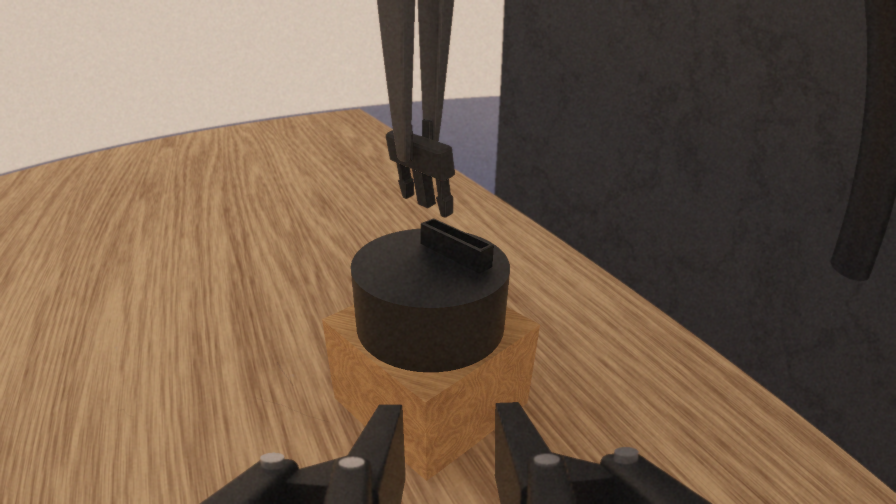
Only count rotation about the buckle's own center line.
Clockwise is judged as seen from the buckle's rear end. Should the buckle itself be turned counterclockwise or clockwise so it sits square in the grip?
Counterclockwise
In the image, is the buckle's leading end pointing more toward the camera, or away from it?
Away
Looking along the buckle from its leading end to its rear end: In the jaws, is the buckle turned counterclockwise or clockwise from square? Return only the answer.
Counterclockwise
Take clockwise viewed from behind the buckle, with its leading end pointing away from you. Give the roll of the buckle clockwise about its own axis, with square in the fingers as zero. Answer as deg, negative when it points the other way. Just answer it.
+3.0
